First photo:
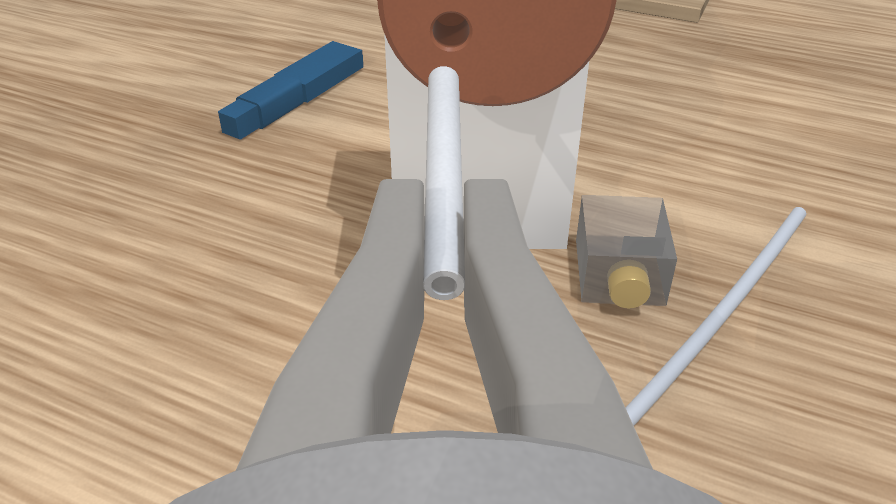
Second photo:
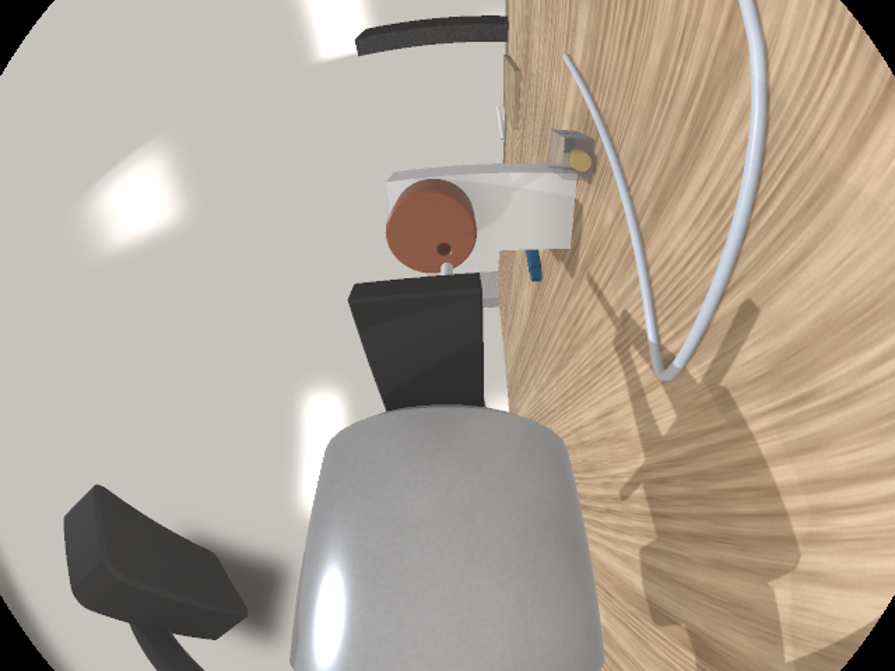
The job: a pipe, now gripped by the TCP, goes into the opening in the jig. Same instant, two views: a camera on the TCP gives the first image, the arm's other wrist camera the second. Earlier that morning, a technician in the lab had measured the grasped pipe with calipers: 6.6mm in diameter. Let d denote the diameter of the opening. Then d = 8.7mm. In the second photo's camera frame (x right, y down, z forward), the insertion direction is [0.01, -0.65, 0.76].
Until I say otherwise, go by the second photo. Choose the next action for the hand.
Move the pipe 2 mm to the left and 1 mm toward the viewer. Then push it straight in.
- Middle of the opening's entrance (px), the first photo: (451, 31)
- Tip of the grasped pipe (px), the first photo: (443, 80)
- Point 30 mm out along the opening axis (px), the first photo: (451, 93)
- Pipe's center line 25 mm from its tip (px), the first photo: (443, 143)
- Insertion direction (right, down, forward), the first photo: [0.00, -0.63, 0.77]
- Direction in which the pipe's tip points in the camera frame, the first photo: [-0.01, -0.65, 0.76]
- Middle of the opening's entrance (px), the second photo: (444, 249)
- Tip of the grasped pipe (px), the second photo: (447, 267)
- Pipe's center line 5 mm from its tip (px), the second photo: (447, 271)
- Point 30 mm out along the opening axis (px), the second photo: (442, 273)
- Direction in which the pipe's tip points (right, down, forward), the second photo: [-0.01, -0.65, 0.76]
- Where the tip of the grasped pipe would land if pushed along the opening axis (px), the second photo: (447, 251)
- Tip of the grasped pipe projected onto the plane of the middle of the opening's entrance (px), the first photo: (443, 39)
